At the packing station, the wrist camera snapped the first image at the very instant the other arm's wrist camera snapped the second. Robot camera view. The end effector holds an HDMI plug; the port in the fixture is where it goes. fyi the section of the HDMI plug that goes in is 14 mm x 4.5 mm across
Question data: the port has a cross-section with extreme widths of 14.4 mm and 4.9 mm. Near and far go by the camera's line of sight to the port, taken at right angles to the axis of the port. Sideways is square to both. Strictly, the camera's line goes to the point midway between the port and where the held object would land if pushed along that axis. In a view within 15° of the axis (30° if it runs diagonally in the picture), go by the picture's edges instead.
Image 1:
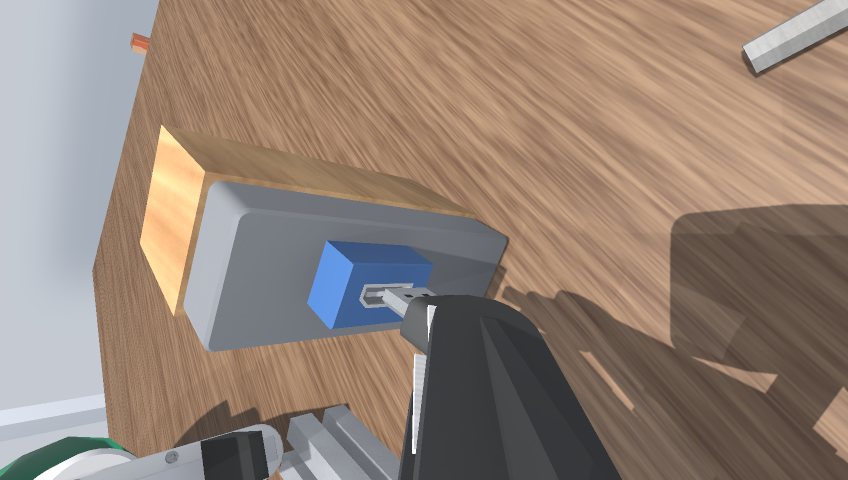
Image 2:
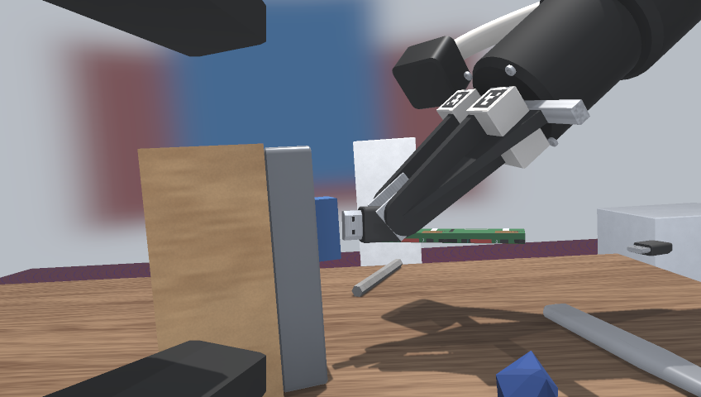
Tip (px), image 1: (402, 295)
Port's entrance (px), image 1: (386, 295)
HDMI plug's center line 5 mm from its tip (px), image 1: (416, 305)
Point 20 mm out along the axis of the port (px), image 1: (437, 341)
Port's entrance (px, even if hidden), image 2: (334, 226)
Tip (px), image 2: (343, 225)
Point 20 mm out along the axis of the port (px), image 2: (375, 221)
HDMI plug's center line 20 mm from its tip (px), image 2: (382, 223)
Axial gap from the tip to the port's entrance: 4.8 mm
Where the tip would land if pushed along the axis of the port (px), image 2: (333, 226)
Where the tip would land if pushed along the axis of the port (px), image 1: (391, 286)
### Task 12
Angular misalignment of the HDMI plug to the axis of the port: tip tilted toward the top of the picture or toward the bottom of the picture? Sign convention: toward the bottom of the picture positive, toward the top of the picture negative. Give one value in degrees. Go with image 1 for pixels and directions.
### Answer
4
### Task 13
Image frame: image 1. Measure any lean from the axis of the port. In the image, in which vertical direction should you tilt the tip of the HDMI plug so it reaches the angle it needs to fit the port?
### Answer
Up
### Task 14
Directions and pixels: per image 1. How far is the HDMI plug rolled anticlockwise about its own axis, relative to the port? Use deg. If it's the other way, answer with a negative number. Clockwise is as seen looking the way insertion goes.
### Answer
-2
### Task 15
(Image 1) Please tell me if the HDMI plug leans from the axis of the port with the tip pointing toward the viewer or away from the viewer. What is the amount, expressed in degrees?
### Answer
Toward, 1°
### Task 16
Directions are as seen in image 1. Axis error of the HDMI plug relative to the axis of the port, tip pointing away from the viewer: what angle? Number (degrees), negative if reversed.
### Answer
-1
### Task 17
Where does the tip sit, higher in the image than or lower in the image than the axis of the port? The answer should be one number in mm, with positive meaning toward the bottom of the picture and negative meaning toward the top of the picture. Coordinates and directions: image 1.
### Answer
-2.6
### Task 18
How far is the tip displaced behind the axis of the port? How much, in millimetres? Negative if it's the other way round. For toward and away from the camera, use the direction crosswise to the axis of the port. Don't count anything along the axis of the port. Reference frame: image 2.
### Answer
2.7
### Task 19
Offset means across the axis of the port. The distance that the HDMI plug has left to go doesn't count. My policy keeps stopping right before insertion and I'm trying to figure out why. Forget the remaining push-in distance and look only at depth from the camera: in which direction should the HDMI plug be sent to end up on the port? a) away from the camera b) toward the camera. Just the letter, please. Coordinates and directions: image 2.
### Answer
b
